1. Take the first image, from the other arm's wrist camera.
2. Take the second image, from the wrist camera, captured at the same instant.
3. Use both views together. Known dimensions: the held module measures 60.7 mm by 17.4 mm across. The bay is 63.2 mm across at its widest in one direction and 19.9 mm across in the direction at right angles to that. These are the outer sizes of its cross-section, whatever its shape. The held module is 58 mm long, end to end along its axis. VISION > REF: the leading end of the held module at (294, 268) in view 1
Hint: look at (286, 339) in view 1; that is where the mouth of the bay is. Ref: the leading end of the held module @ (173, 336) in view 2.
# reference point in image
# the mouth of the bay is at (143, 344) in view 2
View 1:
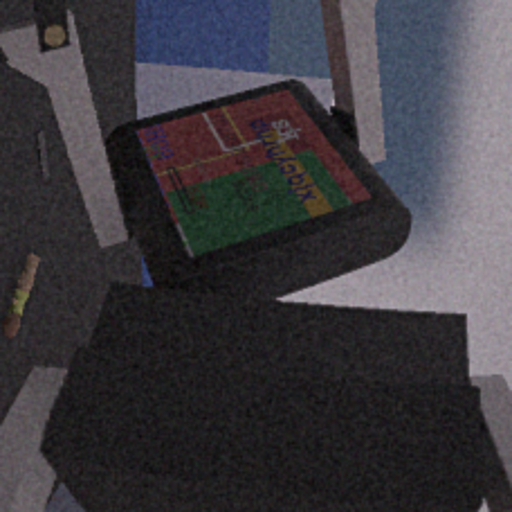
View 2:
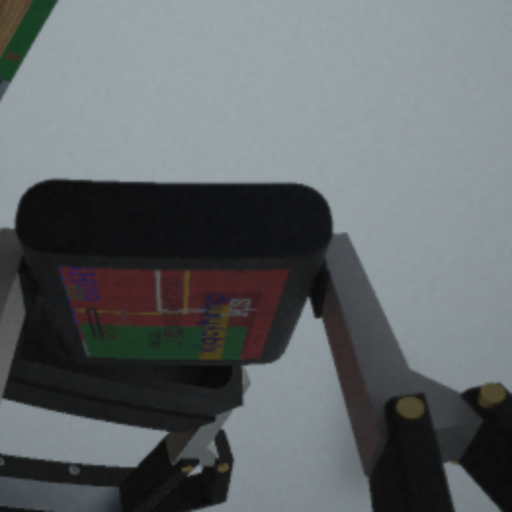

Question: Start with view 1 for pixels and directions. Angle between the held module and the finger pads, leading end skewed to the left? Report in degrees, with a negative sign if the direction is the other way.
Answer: 0
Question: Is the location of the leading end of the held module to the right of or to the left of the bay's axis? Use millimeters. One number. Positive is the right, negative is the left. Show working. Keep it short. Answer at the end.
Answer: Leading end at (294, 268), bay at (286, 339)
Gap along the axis ≈ 16.9 mm
Pushed straight in, it lands at (284, 331)
Its miss has a component of 2.6 px to the left
Scale that way ≈ 4.83 px/mm
Offset = 2.6 / 4.83 = 0.5 mm
Answer: -0.5
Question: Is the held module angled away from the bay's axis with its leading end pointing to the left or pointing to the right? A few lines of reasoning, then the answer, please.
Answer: Leading end at (294, 268)
50 mm back along its center line: (219, 141)
If it were straight, that would be at (317, 128)
The difference has a component of 93.5 px to the left
At about 3.65 px/mm, that's 93.5 / 3.65 = 25.6 mm
Its tail end leans asin(25.6 / 50) = 31° that way, so its leading end points to the right
Answer: Right
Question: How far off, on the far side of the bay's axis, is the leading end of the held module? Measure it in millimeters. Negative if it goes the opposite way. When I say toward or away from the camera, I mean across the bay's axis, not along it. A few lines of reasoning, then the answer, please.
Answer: View 1: leading end at (294, 268), bay at (286, 339)
View 2: leading end at (173, 336), bay at (143, 344)
Let g be the gap along the axis, d the offset away from view 1's camera, and s the offset to the right in view 1
s ≈ -0.5 mm
In view 1 it looks 15.7 mm out along the axis: 0.83 g - 0.55 d = 15.7
In view 2 it looks 2.2 mm across the axis (down is positive): -0.85 d + 0.53 s = 2.2
Solving: g = 17.0 mm, d = -2.9 mm
Answer: -2.9
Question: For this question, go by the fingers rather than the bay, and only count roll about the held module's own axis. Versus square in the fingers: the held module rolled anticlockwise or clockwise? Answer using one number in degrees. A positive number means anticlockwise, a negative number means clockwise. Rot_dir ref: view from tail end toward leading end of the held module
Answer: 0
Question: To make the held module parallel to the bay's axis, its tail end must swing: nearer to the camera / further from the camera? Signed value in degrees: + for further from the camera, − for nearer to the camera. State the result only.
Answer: -5
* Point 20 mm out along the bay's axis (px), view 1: (297, 266)
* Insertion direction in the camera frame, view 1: [-0.11, 0.63, -0.77]
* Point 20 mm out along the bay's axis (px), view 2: (180, 323)
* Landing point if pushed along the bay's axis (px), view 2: (142, 353)
